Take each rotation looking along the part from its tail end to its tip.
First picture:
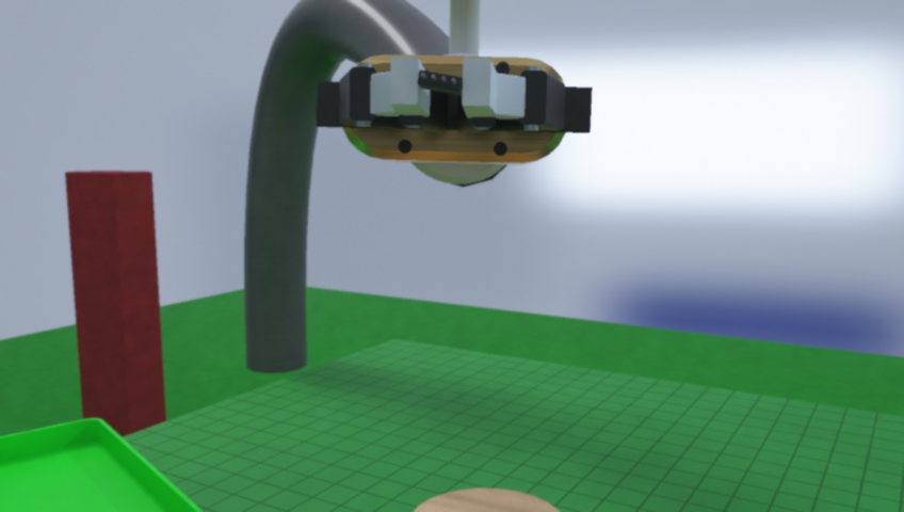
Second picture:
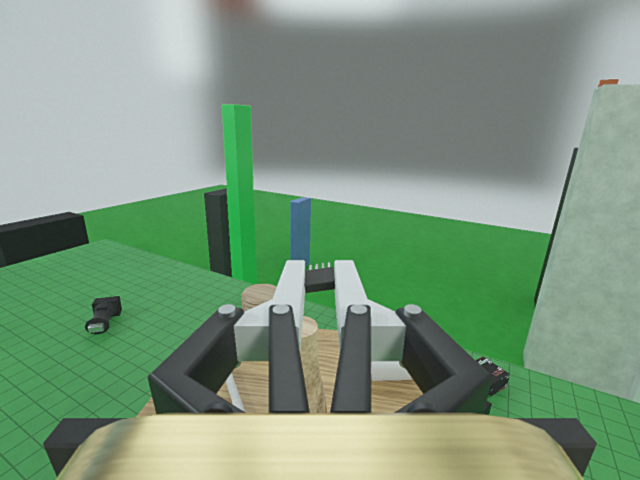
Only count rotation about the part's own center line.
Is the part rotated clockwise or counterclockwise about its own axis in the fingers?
counterclockwise
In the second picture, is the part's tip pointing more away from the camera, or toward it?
away
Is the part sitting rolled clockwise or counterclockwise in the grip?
counterclockwise
